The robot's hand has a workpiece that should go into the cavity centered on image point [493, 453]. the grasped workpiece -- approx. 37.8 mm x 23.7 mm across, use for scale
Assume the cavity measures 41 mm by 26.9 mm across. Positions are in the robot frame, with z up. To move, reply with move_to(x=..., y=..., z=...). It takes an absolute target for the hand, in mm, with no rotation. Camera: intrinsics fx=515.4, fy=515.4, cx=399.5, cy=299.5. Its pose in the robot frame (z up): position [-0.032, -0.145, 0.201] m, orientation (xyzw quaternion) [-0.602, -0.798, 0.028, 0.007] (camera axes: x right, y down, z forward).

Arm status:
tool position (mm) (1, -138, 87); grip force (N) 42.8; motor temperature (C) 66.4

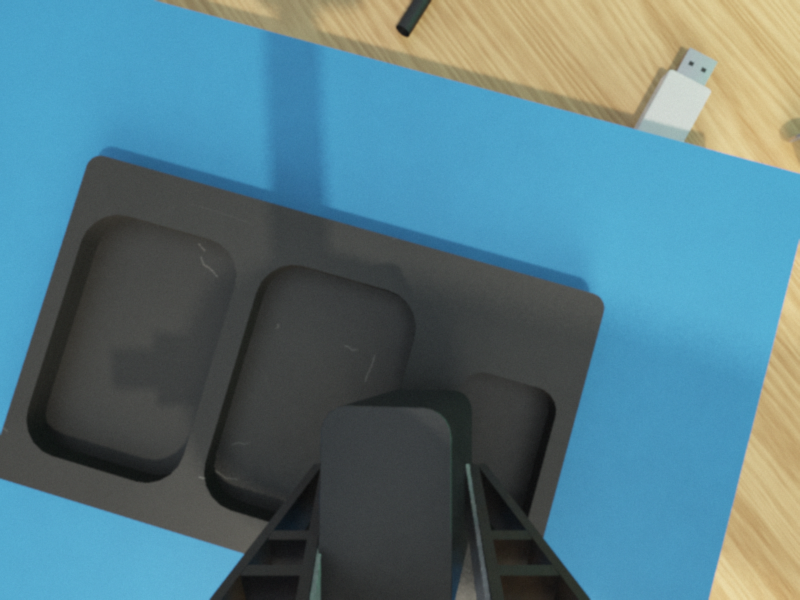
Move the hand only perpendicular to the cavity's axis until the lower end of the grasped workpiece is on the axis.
move_to(x=-5, y=-121, z=87)
